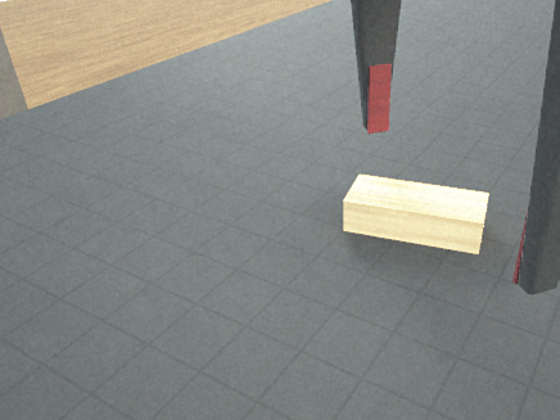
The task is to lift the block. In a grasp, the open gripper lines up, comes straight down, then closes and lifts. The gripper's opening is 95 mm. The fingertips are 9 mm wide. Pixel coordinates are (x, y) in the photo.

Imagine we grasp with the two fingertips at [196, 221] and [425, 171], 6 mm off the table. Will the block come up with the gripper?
No.
